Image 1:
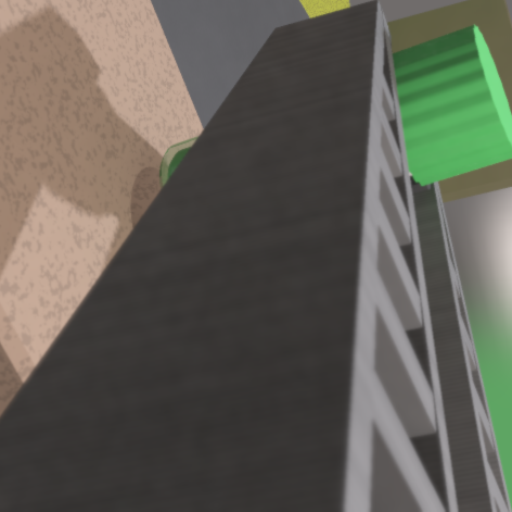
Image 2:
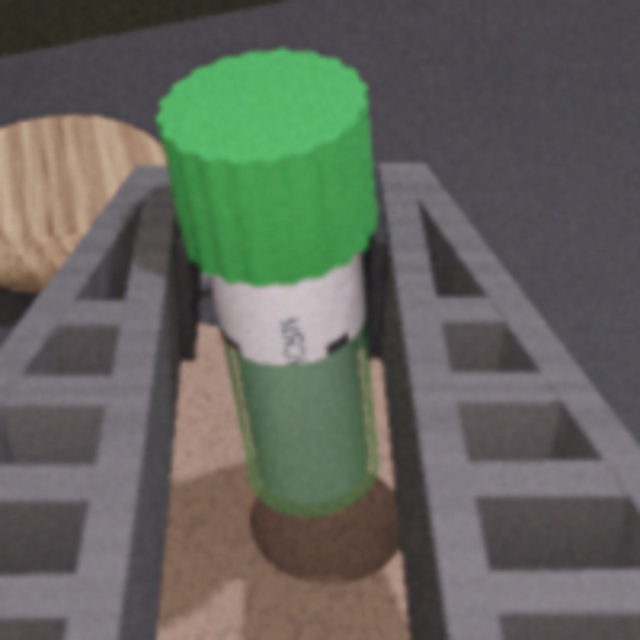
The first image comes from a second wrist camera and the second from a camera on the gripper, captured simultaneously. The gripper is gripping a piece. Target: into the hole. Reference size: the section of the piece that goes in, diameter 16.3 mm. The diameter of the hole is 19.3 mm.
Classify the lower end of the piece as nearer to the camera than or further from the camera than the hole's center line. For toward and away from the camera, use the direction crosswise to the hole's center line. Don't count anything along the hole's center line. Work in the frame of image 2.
further
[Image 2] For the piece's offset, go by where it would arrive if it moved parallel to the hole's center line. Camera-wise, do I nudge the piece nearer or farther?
nearer
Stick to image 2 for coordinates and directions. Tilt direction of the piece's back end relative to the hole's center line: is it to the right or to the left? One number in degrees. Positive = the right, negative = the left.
-6
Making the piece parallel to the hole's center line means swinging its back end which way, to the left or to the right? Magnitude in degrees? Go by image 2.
right, 6 degrees
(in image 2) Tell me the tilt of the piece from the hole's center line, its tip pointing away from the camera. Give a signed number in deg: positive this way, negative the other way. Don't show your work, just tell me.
2
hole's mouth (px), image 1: (161, 225)
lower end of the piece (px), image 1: (185, 193)
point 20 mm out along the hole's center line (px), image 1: (277, 196)
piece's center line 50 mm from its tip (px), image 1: (475, 97)
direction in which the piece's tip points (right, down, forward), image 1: [-0.92, 0.31, 0.25]
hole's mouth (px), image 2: (327, 519)
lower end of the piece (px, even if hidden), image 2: (314, 468)
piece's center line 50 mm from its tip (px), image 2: (265, 132)
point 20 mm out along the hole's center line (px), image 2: (331, 402)
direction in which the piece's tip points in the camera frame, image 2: [0.11, 0.79, 0.60]
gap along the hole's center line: 4.1 mm
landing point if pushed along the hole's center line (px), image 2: (313, 491)
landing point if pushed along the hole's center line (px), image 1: (162, 198)
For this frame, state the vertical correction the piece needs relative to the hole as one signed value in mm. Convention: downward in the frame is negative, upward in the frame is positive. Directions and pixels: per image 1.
-4.1 mm
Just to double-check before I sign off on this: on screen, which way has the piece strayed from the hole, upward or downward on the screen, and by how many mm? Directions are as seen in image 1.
Upward, 4.1 mm
